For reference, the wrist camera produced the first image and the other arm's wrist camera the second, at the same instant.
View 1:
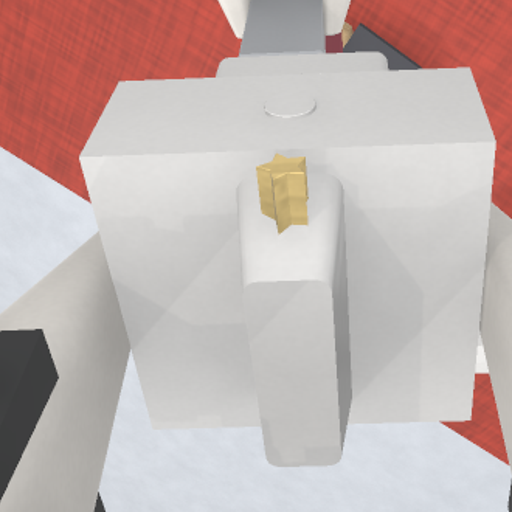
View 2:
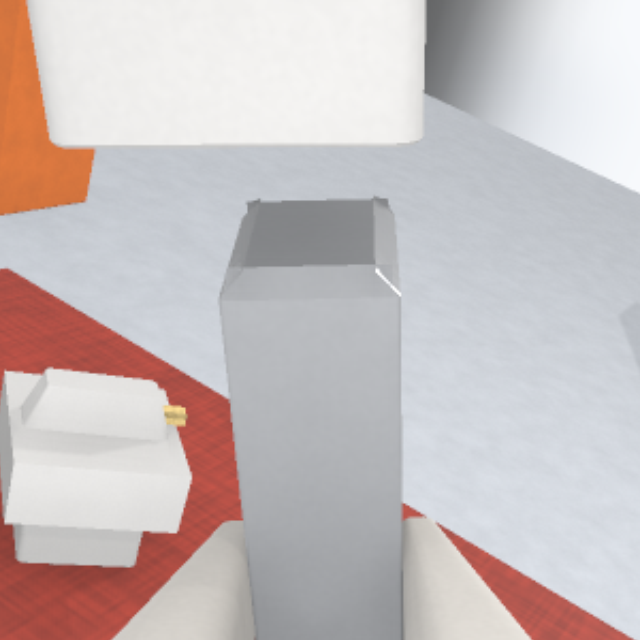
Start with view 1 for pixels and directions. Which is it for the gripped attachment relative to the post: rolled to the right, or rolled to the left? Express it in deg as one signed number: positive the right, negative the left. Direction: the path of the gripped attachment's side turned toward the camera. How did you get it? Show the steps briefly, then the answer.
Across its leading end, its midline runs from x=229, y=148 to x=387, y=142
Matched to the post, that would run from x=229, y=148 to x=387, y=142
So it's rolled about 0°
=> 0
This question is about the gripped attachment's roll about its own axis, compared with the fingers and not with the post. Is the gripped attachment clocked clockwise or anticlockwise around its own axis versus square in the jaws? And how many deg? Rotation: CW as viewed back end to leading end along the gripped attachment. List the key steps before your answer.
Across its leading end, its midline runs from x=229, y=148 to x=387, y=142
Square in the fingers, that would run from x=229, y=148 to x=387, y=142
So it's rolled about 0°
=> 0°
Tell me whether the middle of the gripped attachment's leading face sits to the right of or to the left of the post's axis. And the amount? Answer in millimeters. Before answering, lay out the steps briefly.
Leading end at x=308, y=145, post at x=285, y=112
Gap along the axis ≈ 10.9 mm
Pushed straight on, it lands at x=309, y=114
Its miss has a component of 24.0 px to the right
Scale that way ≈ 5.69 px/mm
Offset = 24.0 / 5.69 = 4.2 mm
=> right, 4.2 mm
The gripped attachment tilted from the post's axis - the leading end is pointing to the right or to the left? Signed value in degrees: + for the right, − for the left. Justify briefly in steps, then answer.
Leading end at x=308, y=145
50 mm back along its center line: x=296, y=375
If it were straight, that would be at x=304, y=371
The difference has a component of 7.9 px to the left
At about 9.11 px/mm, that's 7.9 / 9.11 = 0.9 mm
Its back end leans asin(0.9 / 50) = 1° that way, so its leading end points to the right
=> 1
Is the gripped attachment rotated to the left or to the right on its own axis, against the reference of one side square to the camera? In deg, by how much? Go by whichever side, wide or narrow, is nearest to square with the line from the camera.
left, 6°
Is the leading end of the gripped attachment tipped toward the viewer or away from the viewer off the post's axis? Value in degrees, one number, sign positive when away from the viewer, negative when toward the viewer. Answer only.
-1
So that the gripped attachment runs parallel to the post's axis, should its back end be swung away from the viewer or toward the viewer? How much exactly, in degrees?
toward, 1°
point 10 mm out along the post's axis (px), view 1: x=283, y=140
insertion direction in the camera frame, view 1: [-0.02, -0.56, 0.83]
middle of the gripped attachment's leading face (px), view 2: x=255, y=97
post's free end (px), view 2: x=313, y=230
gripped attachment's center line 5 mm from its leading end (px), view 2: x=250, y=30
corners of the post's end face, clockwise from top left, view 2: x=247, y=197, x=387, y=194, x=391, y=270, x=224, y=273
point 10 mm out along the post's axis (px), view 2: x=306, y=110
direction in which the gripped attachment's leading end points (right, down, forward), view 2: [0.00, 0.84, 0.55]
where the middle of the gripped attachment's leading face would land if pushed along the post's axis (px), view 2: x=265, y=229
